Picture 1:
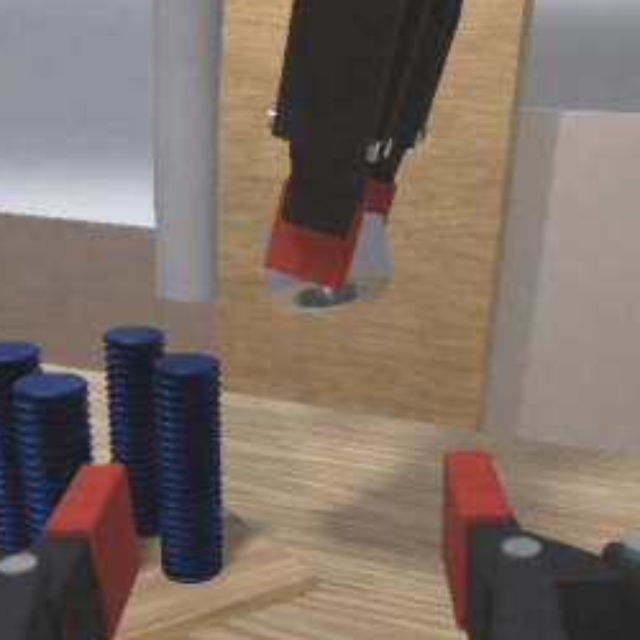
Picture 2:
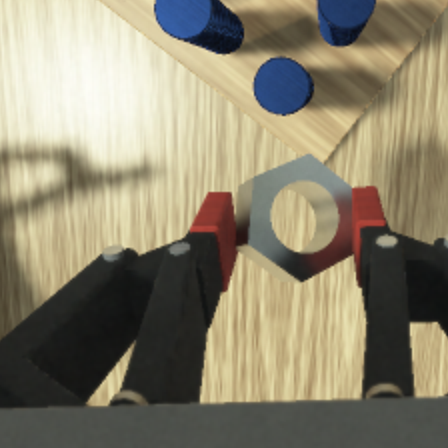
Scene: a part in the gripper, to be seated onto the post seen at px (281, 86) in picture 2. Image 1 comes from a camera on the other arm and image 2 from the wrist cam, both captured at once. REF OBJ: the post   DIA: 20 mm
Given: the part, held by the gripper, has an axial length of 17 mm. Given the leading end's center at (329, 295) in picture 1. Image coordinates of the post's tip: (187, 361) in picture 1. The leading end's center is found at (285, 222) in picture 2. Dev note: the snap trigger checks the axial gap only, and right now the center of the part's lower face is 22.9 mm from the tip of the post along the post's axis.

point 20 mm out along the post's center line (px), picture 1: (185, 292)
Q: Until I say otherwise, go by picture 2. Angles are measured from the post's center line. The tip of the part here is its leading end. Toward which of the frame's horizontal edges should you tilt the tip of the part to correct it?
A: Toward the top edge
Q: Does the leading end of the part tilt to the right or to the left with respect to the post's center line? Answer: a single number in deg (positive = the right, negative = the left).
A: -24
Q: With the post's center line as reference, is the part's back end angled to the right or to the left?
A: right
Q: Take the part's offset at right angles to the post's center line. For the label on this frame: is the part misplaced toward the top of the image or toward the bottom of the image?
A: Bottom
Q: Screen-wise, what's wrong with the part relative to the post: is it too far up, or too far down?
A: It's too far down on the screen.
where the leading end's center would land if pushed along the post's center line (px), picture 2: (290, 206)
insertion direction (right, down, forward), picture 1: [-0.04, 0.91, 0.41]
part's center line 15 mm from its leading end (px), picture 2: (303, 217)
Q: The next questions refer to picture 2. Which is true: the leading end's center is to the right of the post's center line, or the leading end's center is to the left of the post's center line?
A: right
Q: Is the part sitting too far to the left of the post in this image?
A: No
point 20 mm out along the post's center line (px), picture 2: (275, 85)
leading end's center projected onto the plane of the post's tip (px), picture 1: (326, 376)
